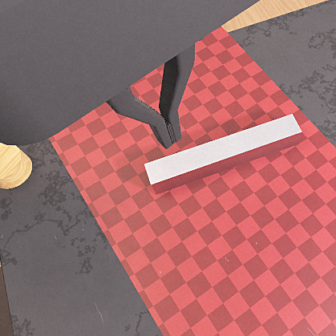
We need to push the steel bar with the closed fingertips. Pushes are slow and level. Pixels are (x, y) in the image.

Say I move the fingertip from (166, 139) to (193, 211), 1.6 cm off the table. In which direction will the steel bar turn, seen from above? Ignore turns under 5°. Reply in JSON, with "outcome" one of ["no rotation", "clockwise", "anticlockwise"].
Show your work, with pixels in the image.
In the image, it goes mostly down.
The center of mass is at (225, 153).
The push's line passes left of the center of mass.
Pushing down, left of the center of mass, turns it counterclockwise.
Answer: {"outcome": "anticlockwise"}
